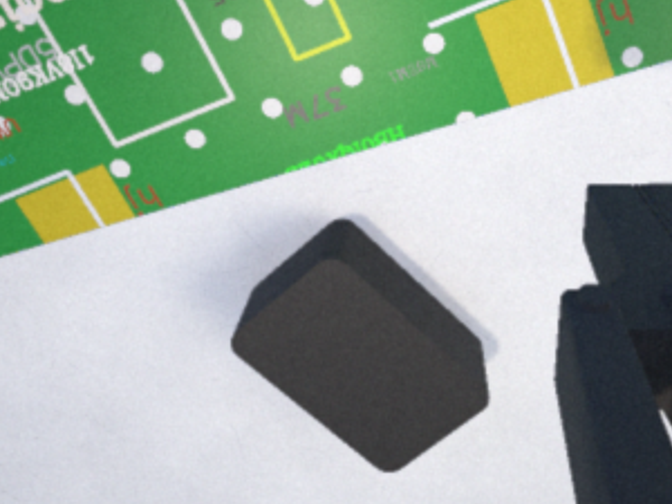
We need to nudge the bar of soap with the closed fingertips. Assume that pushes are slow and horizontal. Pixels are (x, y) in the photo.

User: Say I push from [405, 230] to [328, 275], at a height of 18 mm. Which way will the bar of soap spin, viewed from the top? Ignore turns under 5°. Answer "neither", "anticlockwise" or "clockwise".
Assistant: anticlockwise
